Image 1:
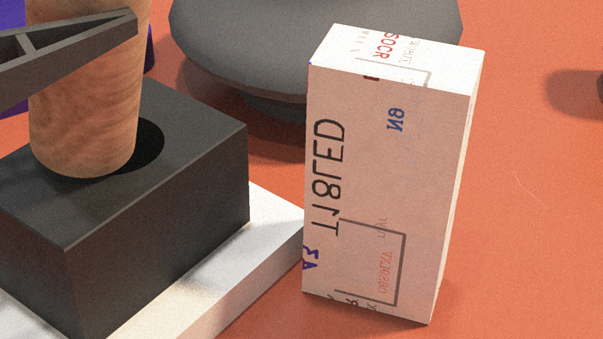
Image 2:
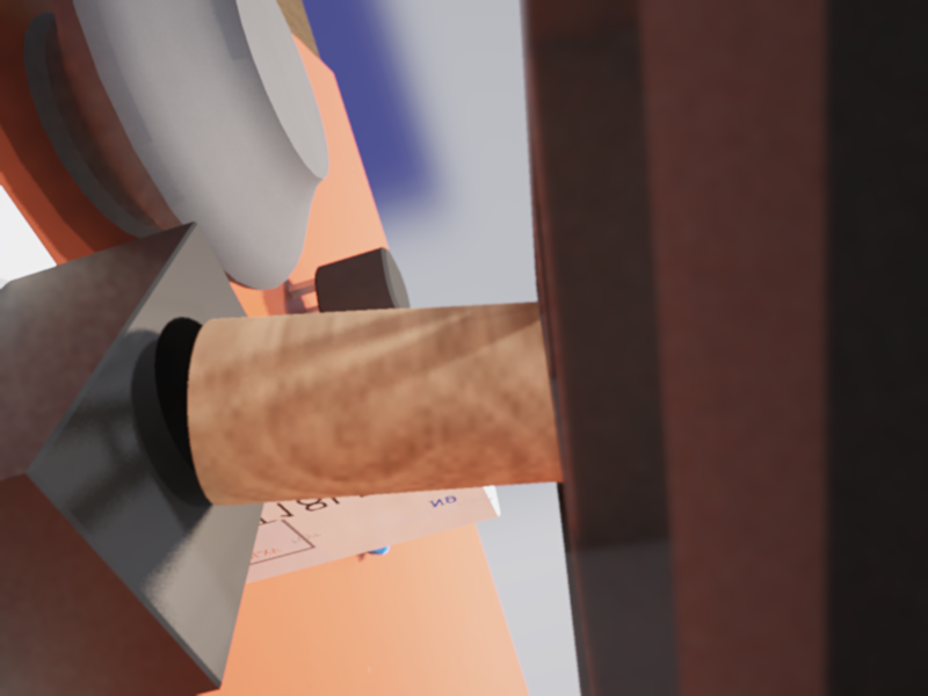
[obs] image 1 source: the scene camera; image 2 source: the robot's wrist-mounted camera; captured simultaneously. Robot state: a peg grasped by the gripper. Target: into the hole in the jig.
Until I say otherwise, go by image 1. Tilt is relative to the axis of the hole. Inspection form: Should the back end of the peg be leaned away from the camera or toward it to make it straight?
The back end should be leaned 12.5° away from the camera.
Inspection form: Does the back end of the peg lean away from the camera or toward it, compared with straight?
The back end leans 12.5° toward the camera.
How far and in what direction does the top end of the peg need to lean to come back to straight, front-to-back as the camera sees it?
12.5° away from the camera
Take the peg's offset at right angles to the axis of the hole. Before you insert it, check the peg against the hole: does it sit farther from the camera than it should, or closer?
Closer
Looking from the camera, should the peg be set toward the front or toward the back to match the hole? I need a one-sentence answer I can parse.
It should be set toward the back.
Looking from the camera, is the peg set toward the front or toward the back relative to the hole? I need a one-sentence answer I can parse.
It is set toward the front.
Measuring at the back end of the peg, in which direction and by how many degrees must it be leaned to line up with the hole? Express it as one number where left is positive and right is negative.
+8.9°
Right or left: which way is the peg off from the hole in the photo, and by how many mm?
Left, 8 mm
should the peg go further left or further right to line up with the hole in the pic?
further right
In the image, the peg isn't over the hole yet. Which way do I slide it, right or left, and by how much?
Right, 8 mm
